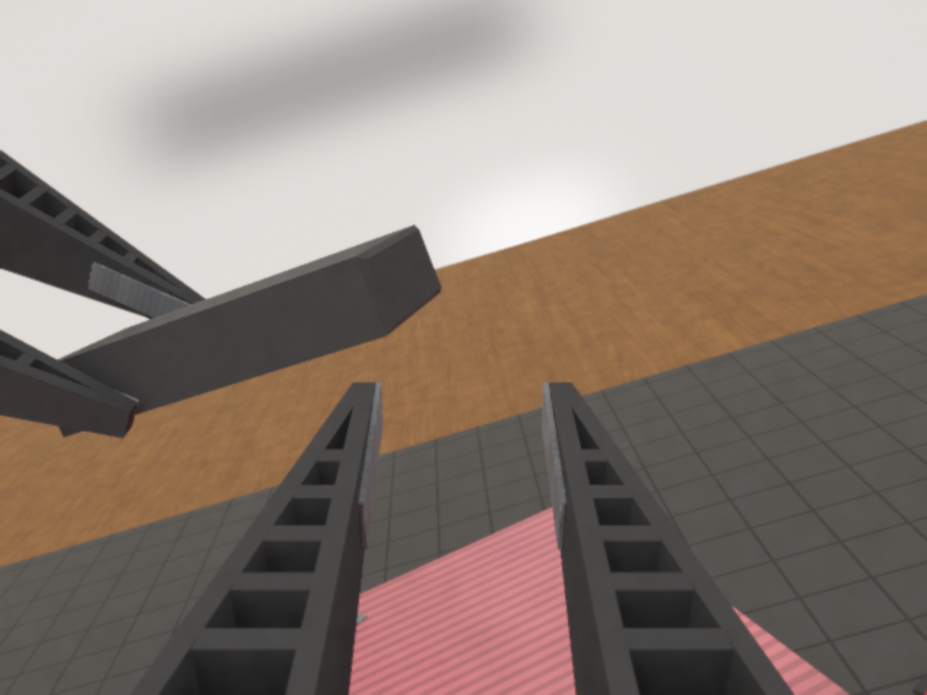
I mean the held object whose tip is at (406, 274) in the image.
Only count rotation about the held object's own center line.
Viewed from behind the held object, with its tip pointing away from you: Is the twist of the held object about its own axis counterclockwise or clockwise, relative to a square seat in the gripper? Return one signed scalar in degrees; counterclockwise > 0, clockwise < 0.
16
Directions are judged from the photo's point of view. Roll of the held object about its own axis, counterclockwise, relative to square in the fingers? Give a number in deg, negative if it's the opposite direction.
-16
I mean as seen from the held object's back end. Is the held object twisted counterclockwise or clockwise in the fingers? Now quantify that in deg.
counterclockwise, 16 deg
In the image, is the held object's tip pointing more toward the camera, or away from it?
toward
